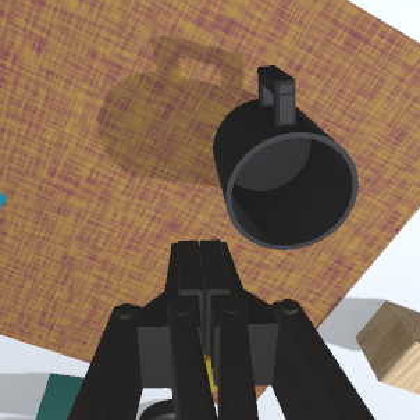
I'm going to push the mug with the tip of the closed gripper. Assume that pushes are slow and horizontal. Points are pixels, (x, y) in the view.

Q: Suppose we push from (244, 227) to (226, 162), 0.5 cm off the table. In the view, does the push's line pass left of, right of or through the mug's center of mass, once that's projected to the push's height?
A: Left of it

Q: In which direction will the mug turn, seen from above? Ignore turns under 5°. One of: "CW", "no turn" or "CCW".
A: CW
